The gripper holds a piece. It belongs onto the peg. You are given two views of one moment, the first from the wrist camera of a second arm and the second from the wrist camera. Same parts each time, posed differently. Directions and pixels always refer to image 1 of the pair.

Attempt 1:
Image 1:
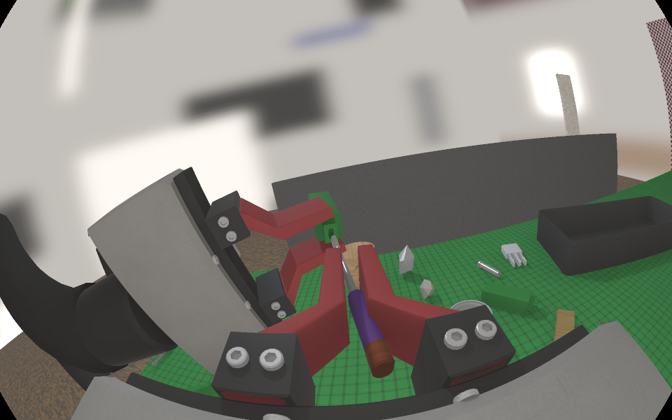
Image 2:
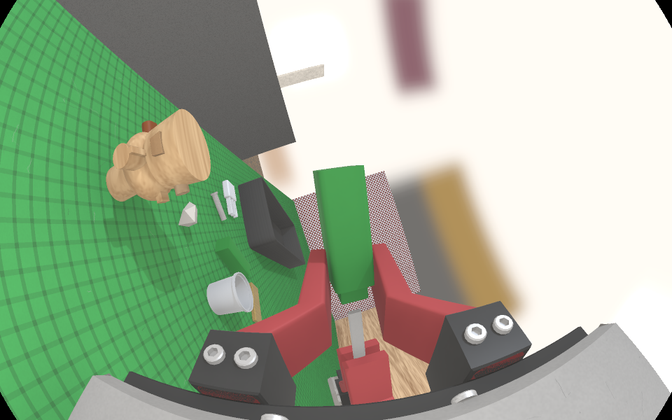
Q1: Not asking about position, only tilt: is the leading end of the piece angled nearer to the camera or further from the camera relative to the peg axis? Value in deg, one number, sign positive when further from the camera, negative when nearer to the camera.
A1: 0
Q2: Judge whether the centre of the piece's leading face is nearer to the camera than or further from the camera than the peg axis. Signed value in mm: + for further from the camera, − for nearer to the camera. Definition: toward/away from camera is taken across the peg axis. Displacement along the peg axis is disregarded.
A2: 0.0
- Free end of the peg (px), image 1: [333, 240]
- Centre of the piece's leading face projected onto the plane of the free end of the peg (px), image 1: [333, 240]
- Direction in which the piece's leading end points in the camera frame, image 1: [0.18, 0.35, -0.92]

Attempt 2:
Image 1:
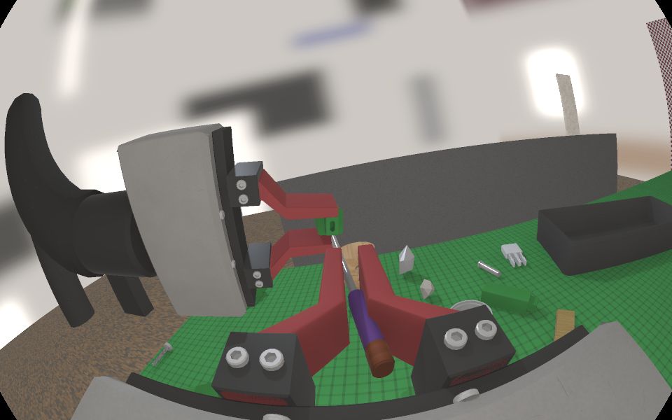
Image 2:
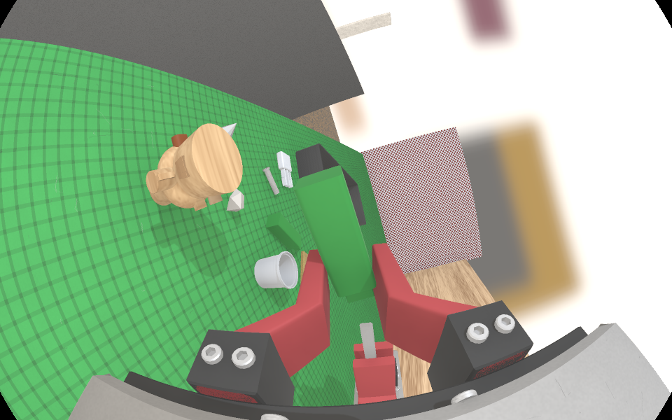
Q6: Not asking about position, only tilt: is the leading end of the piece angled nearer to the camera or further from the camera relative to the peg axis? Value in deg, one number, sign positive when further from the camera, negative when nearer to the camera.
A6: -8
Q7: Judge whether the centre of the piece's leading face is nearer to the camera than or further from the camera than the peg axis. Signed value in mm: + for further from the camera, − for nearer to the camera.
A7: +1.2
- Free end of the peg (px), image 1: [333, 240]
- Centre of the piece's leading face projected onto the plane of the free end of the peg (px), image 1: [338, 240]
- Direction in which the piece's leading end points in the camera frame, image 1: [0.18, 0.22, -0.96]

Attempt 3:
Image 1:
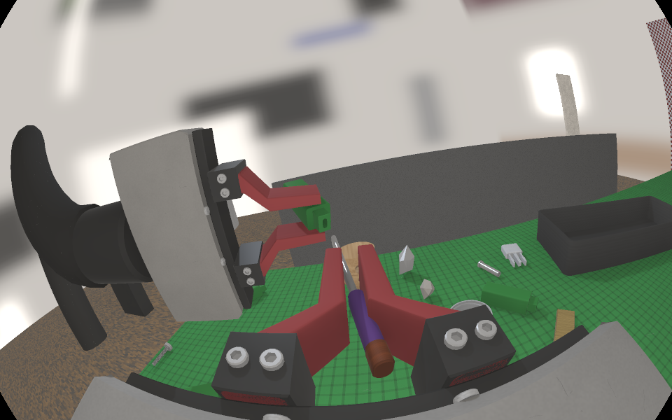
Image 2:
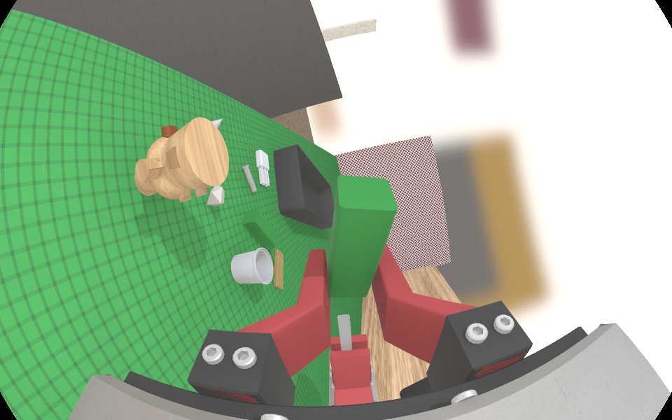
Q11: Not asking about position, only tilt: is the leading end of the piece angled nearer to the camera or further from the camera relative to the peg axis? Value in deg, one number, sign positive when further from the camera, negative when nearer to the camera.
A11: +13
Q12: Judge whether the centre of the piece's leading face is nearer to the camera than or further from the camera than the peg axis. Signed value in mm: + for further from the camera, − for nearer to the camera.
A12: -2.0
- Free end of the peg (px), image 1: [333, 240]
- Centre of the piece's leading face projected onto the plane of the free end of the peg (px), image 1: [330, 238]
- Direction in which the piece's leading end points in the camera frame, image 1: [0.48, 0.43, -0.76]

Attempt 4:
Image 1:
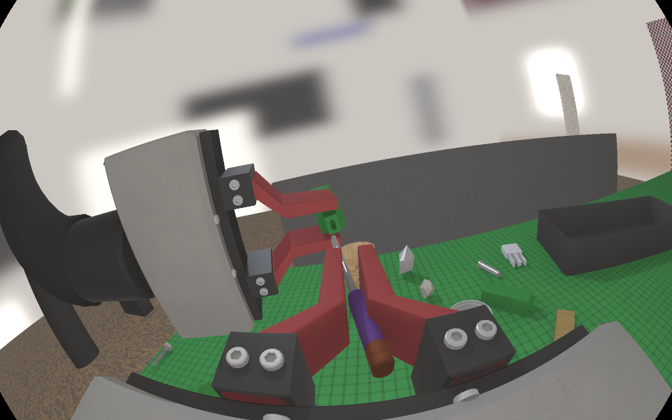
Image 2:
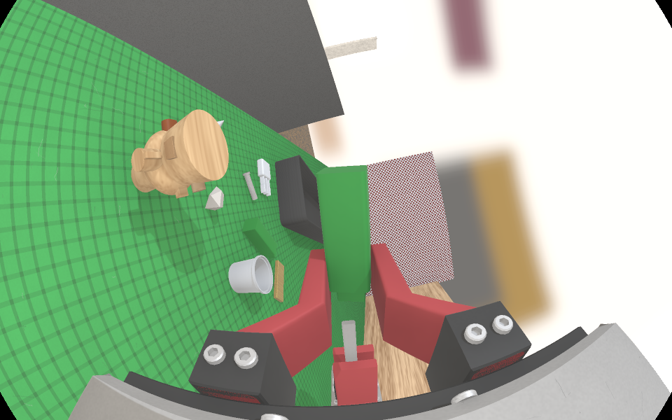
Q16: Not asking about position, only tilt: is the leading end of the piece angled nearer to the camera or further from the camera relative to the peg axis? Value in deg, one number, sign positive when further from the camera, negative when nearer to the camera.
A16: 0
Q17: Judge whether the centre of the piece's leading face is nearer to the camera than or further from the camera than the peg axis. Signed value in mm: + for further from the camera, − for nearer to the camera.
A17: -2.0
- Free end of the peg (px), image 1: [333, 240]
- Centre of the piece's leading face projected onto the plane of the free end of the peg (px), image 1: [337, 235]
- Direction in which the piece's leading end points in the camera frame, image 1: [0.18, 0.35, -0.92]

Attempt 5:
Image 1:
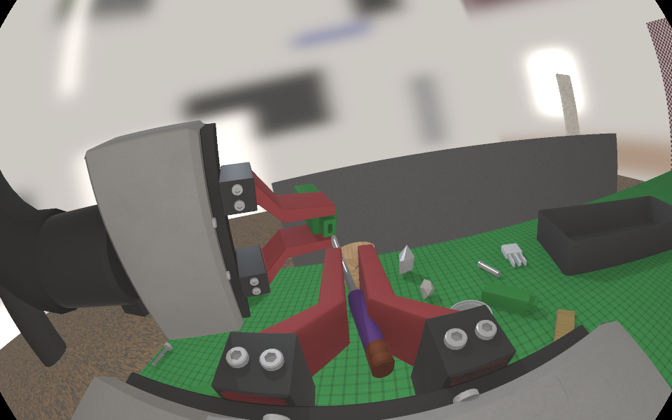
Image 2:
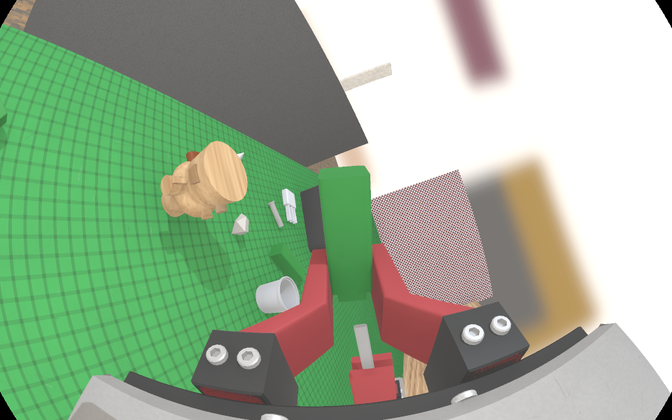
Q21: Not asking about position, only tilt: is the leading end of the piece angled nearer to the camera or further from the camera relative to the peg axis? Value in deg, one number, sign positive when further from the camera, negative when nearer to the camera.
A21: +10
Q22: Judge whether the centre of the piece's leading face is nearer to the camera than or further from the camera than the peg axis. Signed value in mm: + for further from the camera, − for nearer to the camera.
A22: +1.2
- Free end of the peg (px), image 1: [333, 240]
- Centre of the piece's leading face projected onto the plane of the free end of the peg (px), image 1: [335, 242]
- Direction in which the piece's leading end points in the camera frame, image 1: [0.40, 0.43, -0.81]

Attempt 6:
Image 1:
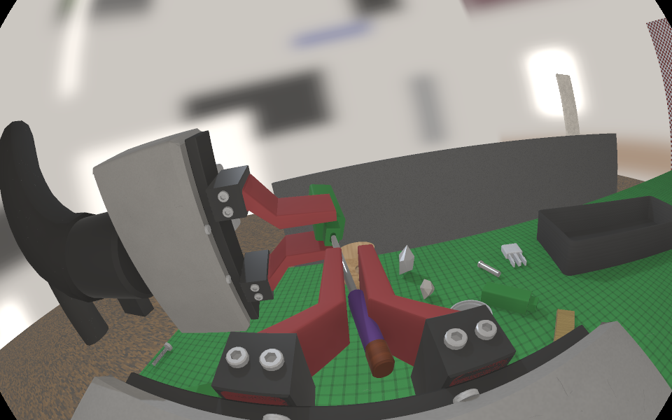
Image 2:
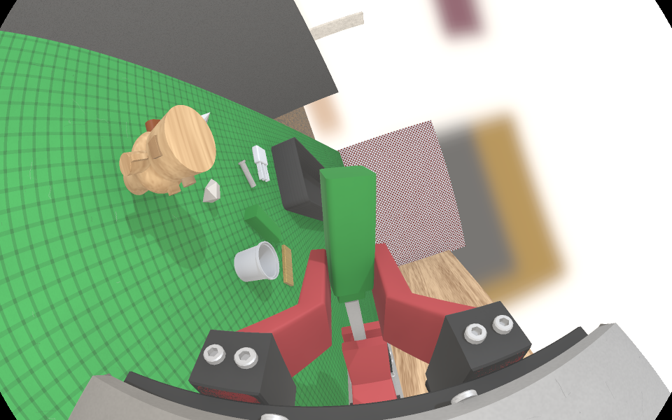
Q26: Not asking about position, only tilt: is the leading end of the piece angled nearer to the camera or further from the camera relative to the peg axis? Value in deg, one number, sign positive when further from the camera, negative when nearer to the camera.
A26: +8
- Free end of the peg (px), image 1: [333, 240]
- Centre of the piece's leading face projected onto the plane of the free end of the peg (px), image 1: [333, 240]
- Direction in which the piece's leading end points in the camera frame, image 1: [0.19, 0.49, -0.85]
